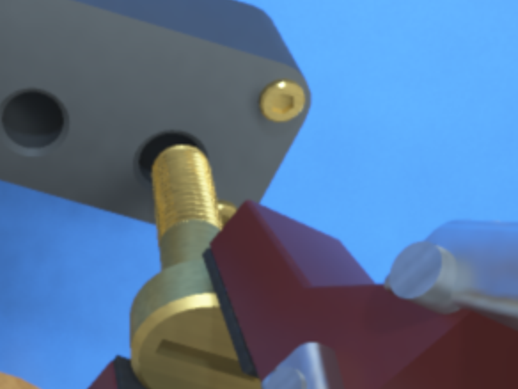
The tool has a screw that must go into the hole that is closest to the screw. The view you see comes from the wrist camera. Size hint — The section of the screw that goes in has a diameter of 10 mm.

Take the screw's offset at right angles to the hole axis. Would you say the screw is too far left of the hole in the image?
No

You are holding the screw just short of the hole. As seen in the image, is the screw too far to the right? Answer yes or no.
Yes

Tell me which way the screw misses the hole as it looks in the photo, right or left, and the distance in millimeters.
Right, 2 millimeters

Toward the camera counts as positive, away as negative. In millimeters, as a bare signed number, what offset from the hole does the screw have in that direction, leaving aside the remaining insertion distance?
-1

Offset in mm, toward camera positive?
-1 mm

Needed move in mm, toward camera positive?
1 mm
